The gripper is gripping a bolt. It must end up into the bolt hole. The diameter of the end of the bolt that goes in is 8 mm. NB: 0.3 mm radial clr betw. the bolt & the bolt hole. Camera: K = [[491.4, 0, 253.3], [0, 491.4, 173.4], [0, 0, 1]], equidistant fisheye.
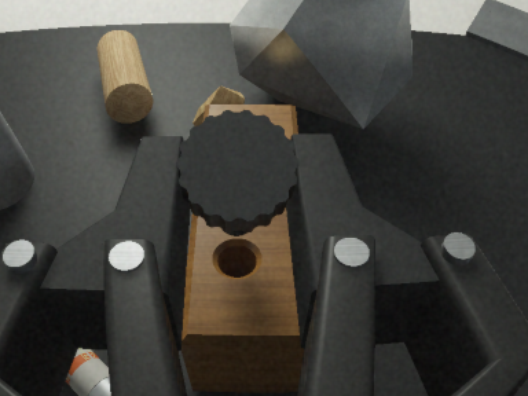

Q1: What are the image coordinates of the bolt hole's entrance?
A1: [237, 258]

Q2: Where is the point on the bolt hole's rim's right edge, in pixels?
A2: [256, 257]

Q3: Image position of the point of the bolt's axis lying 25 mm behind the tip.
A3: [237, 173]

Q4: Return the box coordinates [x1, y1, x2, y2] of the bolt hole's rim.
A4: [217, 242, 256, 274]

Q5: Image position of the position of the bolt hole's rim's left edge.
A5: [217, 258]

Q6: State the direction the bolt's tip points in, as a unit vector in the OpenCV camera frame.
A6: [-0.04, 0.39, 0.92]

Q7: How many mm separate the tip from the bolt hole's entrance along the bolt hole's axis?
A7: 8.7 mm

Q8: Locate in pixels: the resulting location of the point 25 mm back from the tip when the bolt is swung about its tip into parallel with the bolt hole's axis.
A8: [234, 127]

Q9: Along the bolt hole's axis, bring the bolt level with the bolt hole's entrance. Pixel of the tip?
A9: [237, 243]

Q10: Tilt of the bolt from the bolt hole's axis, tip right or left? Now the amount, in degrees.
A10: left, 0.8 degrees

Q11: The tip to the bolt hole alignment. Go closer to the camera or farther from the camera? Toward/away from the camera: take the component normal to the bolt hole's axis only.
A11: closer

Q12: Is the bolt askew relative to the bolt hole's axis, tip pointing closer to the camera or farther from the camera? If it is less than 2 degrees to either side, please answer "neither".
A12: farther

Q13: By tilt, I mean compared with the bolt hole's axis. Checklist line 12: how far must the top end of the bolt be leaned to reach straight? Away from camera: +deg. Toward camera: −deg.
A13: 21.8°

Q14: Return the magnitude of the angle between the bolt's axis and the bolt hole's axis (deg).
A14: 21.8 degrees
